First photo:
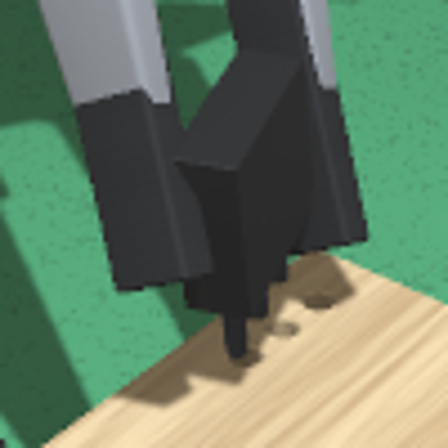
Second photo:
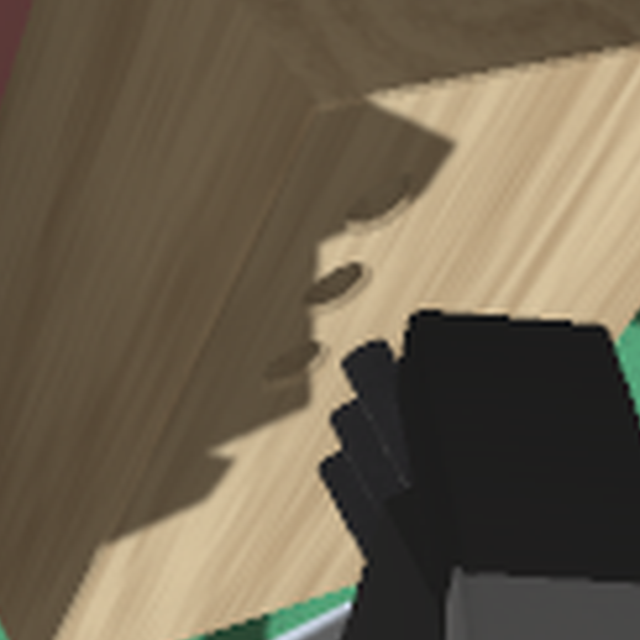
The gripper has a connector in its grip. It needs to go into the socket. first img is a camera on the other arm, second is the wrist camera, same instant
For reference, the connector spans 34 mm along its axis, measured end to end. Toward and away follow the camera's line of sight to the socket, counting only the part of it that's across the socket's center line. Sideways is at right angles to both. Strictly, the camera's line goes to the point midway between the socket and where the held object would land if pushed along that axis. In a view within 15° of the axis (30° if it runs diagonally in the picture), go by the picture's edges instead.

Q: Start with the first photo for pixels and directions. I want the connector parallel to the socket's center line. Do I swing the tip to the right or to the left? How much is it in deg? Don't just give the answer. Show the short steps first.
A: Tip at (258, 313)
30 mm back along its center line: (239, 131)
If it were straight, that would be at (251, 123)
The difference has a component of 11.6 px to the left
At about 8.0 px/mm, that's 11.6 / 8.0 = 1.4 mm
Its tail end leans asin(1.4 / 30) = 3° that way, so its tip points to the right
=> Left, 3°

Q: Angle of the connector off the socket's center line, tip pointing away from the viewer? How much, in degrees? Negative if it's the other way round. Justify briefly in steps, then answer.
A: If it were straight, the connector would be seen about 53° from end-on
It's seen about 50° from end-on
Its tail end leans 53 - 50 = 3° toward the viewer, so its tip points away from the viewer
=> 3

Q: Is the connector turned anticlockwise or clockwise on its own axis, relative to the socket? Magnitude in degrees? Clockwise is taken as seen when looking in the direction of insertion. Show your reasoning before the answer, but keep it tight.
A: Across its tip, its midline runs from (248, 311) to (268, 314)
Matched to the socket, that would run from (250, 309) to (266, 316)
So it's rolled about 19° anticlockwise
=> Anticlockwise, 19°

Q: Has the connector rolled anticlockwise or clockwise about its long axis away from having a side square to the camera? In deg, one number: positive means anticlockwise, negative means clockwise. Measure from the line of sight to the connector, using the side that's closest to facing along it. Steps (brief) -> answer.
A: Across its tip, its midline runs from (248, 311) to (268, 314)
Square to the camera, that would run from (247, 314) to (268, 312)
So it's rolled about 24° clockwise
=> -24

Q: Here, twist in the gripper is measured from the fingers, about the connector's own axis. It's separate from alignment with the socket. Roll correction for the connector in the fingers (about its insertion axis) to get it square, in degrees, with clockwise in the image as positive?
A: 19°

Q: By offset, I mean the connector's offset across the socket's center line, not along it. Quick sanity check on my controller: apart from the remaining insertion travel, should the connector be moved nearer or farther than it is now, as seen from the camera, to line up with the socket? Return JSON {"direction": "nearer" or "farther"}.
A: {"direction": "farther"}

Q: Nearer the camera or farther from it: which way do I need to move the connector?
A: Farther from it.

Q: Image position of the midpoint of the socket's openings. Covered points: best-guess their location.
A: (283, 327)

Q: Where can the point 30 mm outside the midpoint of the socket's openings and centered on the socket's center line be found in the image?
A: (278, 143)

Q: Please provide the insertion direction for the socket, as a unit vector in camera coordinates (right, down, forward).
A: [-0.06, 0.77, 0.63]

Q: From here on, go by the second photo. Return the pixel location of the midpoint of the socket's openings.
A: (336, 290)

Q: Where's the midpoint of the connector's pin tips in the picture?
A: (350, 409)

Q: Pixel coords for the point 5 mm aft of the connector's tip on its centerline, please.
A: (387, 478)

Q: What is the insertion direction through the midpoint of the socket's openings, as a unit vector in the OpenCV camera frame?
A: [-0.41, -0.82, 0.41]

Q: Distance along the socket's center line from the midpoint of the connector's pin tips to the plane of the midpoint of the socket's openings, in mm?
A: 5.4 mm

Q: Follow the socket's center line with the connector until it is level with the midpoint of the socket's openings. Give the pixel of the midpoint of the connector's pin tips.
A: (308, 340)

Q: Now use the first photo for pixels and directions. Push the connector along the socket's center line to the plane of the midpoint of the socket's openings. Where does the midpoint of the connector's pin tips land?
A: (259, 344)
